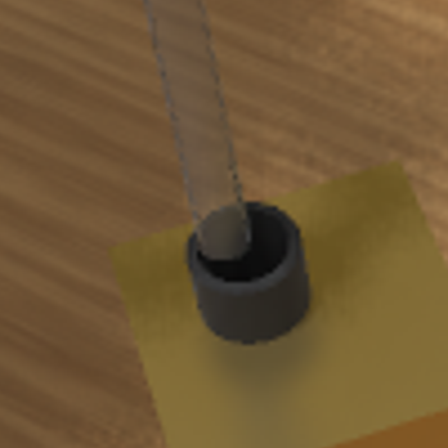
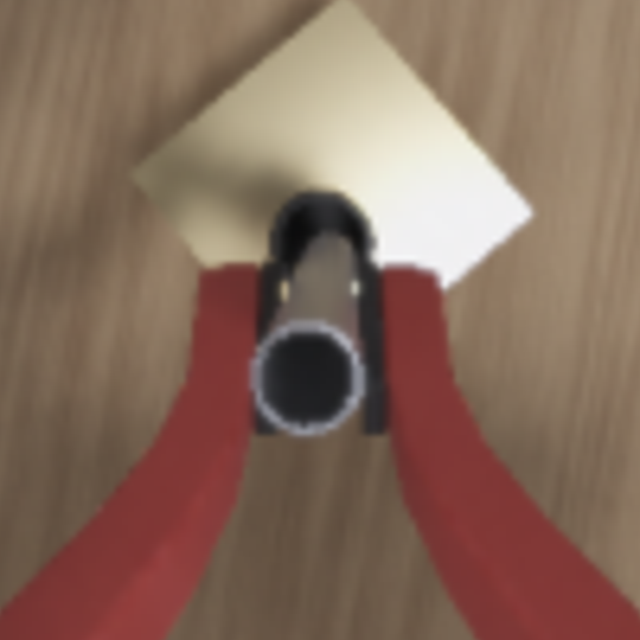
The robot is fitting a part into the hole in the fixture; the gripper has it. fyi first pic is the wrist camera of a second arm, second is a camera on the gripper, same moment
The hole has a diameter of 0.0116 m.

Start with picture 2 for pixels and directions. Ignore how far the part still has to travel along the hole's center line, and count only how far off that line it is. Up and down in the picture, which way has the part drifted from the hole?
Down
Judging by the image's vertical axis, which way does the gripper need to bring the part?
Up
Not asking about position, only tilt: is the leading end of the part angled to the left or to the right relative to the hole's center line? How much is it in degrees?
right, 1.0°
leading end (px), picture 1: [224, 240]
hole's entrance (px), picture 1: [243, 245]
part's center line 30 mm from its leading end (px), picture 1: [188, 71]
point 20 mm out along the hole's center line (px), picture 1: [220, 140]
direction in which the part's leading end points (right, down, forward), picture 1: [0.07, 0.64, 0.76]
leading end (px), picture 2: [330, 258]
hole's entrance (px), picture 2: [322, 243]
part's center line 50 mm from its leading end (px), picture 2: [324, 285]
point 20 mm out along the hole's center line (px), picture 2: [323, 251]
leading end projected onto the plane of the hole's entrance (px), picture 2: [329, 257]
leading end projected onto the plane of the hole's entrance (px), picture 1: [226, 247]
